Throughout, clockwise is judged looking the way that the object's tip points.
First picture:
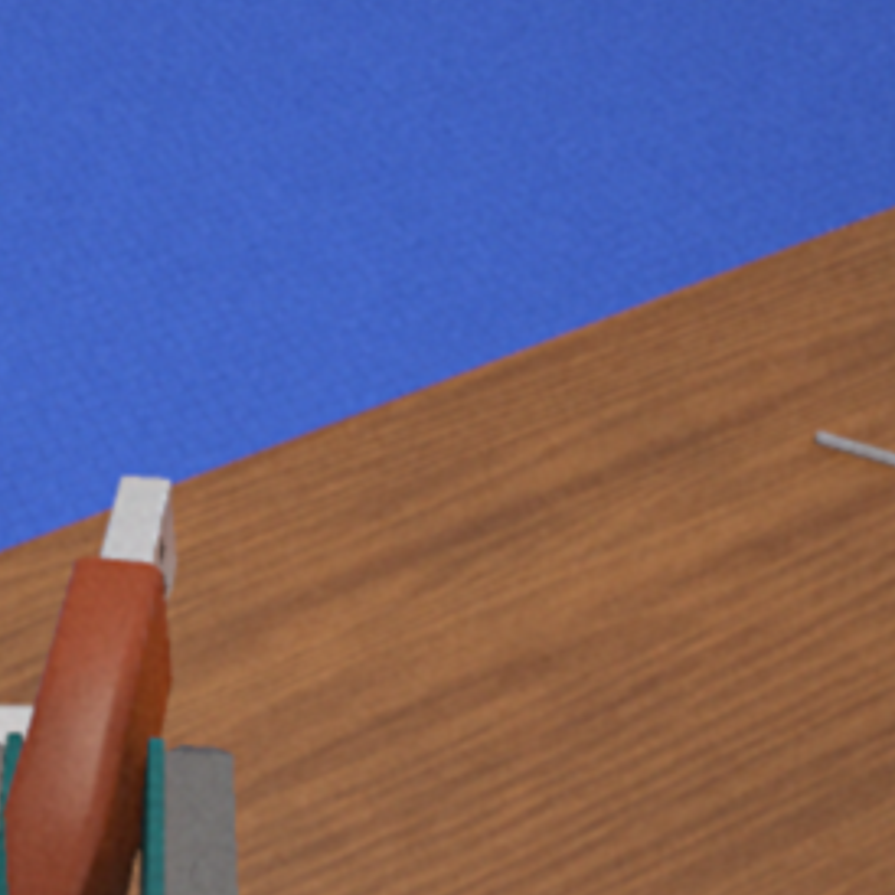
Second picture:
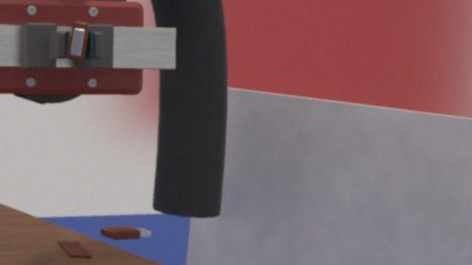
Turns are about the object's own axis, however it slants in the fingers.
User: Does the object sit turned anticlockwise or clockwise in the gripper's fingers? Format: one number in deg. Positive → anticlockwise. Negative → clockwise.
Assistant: +7.4

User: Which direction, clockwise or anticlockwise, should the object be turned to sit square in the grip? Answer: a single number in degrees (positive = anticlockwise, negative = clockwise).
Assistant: -7.4
